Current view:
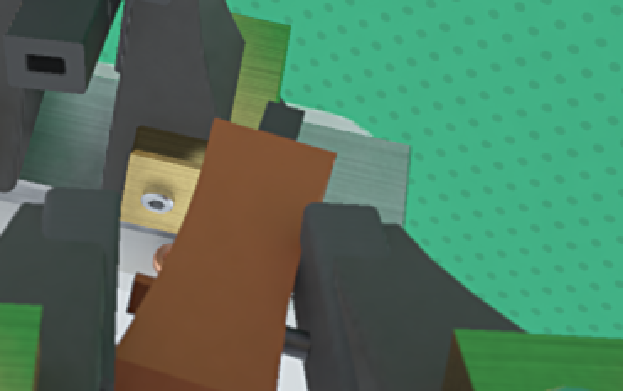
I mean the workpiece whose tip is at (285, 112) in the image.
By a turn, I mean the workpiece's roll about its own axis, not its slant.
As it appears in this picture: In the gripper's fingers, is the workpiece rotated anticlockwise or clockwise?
clockwise
